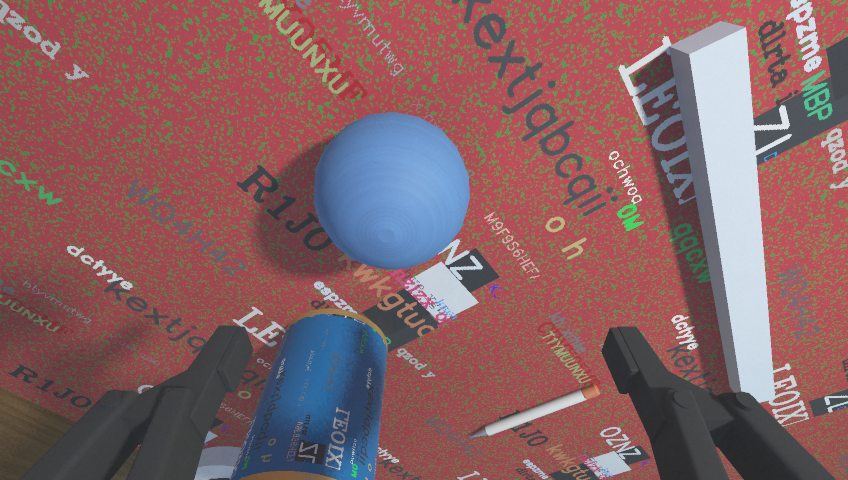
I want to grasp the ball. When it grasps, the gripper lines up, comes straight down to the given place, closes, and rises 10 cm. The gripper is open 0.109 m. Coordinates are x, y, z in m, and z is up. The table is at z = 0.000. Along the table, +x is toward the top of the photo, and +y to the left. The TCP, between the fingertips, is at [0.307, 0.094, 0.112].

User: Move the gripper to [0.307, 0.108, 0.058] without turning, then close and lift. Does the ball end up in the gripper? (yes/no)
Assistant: no

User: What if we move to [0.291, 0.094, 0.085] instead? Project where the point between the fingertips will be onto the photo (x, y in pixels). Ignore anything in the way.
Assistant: [426, 312]

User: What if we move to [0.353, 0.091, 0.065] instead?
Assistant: [435, 138]
